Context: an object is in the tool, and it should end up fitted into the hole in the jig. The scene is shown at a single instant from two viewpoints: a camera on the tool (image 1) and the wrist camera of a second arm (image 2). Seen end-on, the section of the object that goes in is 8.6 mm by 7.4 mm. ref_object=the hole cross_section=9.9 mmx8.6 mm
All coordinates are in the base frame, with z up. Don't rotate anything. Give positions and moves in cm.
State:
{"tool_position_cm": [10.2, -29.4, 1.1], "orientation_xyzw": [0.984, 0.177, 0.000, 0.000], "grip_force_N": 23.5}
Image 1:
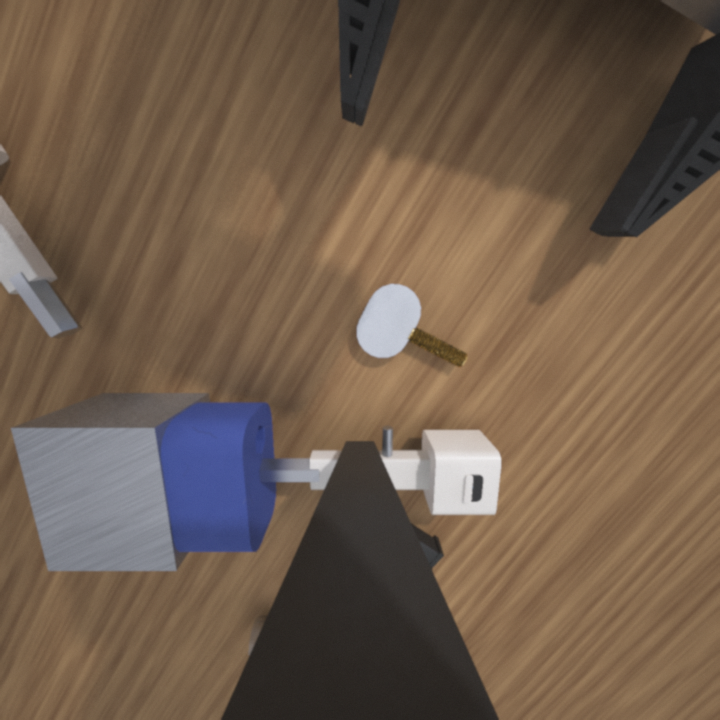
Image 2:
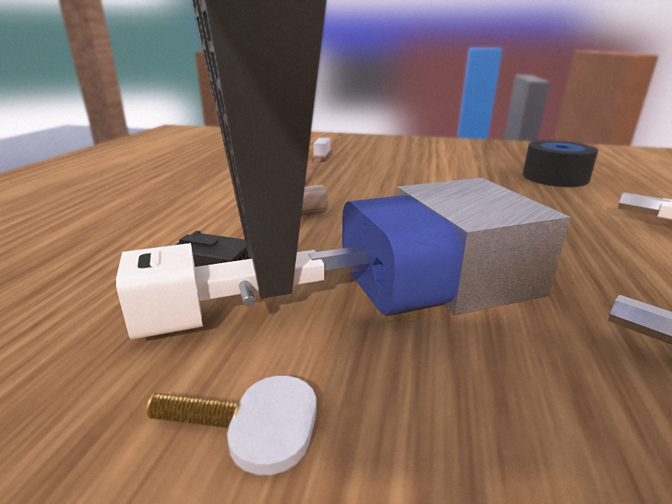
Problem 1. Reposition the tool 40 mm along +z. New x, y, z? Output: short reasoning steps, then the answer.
Now at [10.2, -29.4, 1.1]
Move by [0.0, 0.0, 4.0]
x: 10.2 + 0.0 = 10.2
y: -29.4 + 0.0 = -29.4
z: 1.1 + 4.0 = 5.1
Answer: [10.2, -29.4, 5.1]
